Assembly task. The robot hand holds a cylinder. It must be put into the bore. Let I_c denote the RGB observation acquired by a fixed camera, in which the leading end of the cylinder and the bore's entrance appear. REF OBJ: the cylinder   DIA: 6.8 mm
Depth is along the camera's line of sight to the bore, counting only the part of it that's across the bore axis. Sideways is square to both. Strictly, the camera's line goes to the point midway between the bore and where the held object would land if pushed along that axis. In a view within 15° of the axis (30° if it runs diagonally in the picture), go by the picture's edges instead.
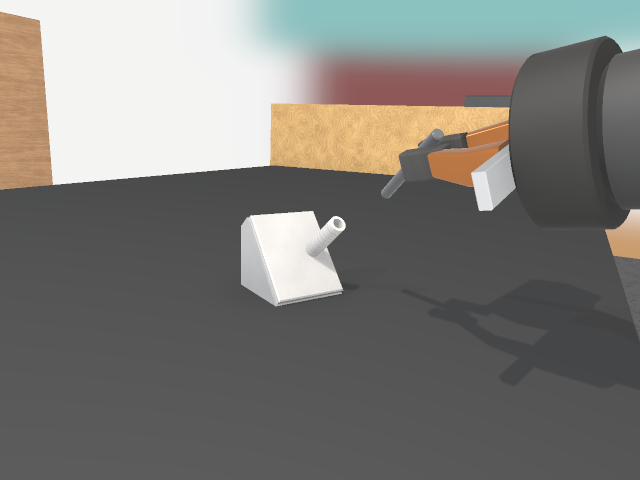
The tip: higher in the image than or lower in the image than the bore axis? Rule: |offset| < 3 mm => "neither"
Lower
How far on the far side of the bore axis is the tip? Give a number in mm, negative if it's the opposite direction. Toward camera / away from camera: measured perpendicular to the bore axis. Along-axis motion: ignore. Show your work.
Tip at (385, 194), bore at (338, 223)
Gap along the axis ≈ 39.7 mm
Pushed straight in, it lands at (354, 224)
Its miss has a component of 10.8 px away from the camera
Scale that way ≈ 1.02 px/mm
Offset = 10.8 / 1.02 = 10.6 mm
=> +10.6
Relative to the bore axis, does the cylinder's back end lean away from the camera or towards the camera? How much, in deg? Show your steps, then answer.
Tip at (385, 194)
50 mm back along its center line: (417, 158)
If it were straight, that would be at (434, 147)
The difference has a component of 15.8 px towards the camera
At about 1.02 px/mm, that's 15.8 / 1.02 = 15.5 mm
Its back end leans asin(15.5 / 50) = 18° that way, so its tip points away from the camera
=> Towards, 18°
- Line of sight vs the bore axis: 44°
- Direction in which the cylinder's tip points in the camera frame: [-0.24, 0.32, 0.92]
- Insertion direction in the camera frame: [-0.46, 0.47, 0.75]
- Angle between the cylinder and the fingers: 36°
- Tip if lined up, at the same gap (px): (368, 192)
